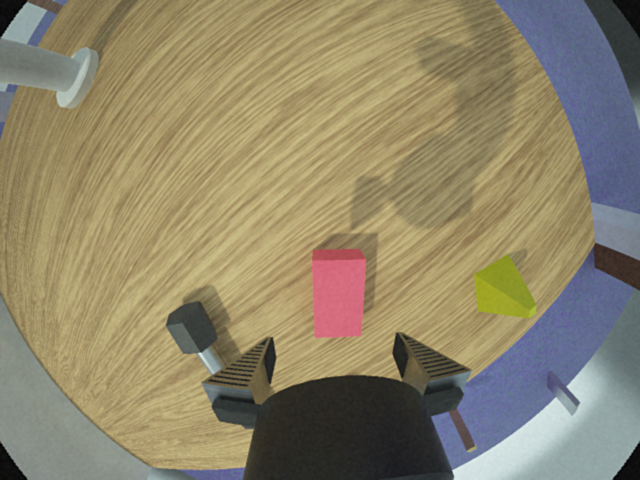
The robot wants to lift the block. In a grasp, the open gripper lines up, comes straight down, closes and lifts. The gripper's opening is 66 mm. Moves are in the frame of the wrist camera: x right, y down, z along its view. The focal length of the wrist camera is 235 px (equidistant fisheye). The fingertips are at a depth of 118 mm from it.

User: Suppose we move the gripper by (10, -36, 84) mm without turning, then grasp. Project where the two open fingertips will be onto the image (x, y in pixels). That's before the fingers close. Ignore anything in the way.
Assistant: (302, 266) and (377, 264)

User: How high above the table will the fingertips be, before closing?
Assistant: 9 mm

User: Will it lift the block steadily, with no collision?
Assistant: Yes.
